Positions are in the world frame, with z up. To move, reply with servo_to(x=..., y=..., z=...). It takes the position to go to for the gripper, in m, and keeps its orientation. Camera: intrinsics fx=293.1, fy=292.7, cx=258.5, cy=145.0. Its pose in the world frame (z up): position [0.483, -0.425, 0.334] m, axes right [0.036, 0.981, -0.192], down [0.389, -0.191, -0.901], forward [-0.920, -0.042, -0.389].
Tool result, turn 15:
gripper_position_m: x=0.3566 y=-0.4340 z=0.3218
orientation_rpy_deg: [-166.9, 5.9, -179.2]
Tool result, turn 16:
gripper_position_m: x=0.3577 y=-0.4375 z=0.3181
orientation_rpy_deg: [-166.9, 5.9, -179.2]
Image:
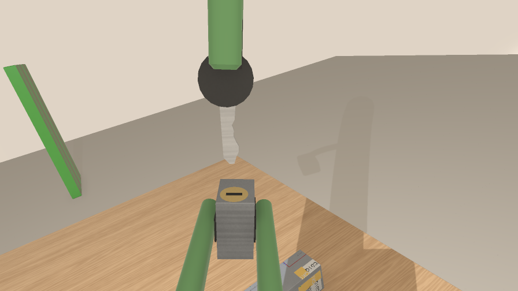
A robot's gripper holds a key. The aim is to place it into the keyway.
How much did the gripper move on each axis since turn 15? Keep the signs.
x=0.0011 y=-0.0035 z=-0.0037

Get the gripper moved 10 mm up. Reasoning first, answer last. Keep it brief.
Now at x=0.3577 y=-0.4375 z=0.3181
Move by x=0.0000 y=0.0000 z=0.0100
x: 0.3577 + 0.0000 = 0.3577
y: -0.4375 + 0.0000 = -0.4375
z: 0.3181 + 0.0100 = 0.3281
Answer: servo_to(x=0.3577, y=-0.4375, z=0.3281)

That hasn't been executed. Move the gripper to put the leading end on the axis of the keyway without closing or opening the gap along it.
servo_to(x=0.3586, y=-0.4367, z=0.3179)
